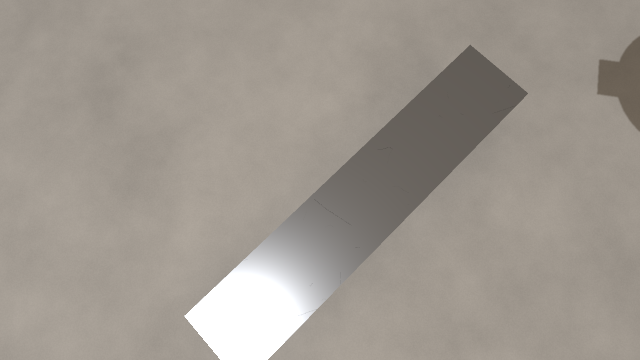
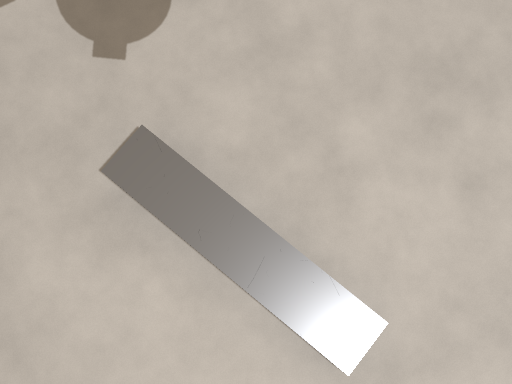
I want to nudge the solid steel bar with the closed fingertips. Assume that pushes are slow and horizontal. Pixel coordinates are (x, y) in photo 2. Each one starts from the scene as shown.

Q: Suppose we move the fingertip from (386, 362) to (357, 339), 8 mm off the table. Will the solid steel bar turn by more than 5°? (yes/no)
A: no

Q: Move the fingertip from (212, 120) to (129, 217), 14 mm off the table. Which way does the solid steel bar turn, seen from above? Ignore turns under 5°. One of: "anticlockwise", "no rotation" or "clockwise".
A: anticlockwise

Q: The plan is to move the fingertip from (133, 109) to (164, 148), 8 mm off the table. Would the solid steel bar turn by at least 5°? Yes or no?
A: No
